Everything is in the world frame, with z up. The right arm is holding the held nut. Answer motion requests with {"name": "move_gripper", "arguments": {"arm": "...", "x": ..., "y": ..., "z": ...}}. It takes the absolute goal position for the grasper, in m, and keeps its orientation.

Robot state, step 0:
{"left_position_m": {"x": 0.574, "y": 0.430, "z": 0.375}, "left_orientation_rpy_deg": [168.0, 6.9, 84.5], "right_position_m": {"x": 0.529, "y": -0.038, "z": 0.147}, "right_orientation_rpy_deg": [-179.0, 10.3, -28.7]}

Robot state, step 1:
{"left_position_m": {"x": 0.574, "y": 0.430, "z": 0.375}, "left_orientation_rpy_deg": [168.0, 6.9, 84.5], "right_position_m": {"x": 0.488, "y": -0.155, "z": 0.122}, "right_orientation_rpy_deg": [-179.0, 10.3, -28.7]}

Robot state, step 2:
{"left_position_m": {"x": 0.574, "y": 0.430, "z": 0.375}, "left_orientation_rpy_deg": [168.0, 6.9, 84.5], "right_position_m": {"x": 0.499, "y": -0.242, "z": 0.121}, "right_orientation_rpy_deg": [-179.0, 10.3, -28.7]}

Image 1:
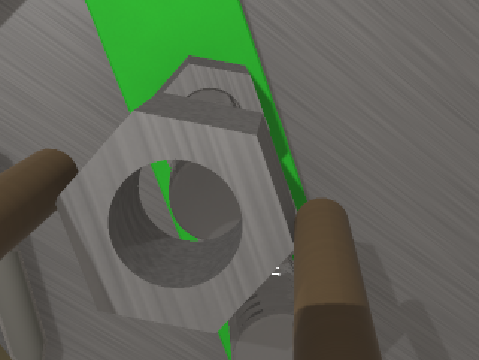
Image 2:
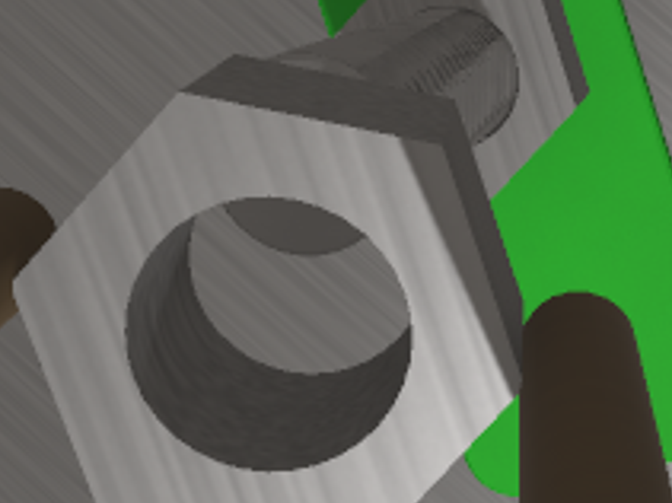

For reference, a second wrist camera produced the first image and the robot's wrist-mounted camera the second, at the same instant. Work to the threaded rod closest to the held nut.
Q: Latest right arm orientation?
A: [-179.0, 10.3, -28.7]
